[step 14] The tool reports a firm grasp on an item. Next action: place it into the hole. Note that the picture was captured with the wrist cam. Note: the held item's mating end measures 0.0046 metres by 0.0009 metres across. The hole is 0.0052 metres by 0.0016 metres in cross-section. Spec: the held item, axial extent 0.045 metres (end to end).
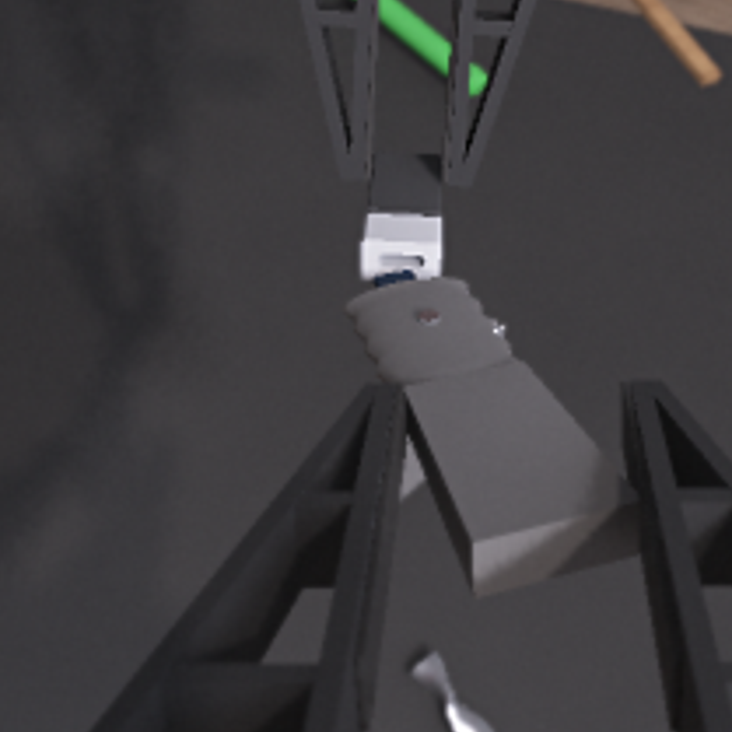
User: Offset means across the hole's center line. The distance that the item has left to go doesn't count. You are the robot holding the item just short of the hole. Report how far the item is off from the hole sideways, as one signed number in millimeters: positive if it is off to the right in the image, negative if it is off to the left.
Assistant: -1 mm
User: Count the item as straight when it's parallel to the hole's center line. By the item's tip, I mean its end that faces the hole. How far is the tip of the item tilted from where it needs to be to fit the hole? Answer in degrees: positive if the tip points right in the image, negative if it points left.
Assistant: -18°
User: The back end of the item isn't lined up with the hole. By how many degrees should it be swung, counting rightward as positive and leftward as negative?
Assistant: -18°
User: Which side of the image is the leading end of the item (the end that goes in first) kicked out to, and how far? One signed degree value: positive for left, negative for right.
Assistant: 18°
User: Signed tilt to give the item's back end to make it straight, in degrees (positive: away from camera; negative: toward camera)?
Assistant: +3°
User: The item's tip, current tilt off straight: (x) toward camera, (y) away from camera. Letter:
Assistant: y
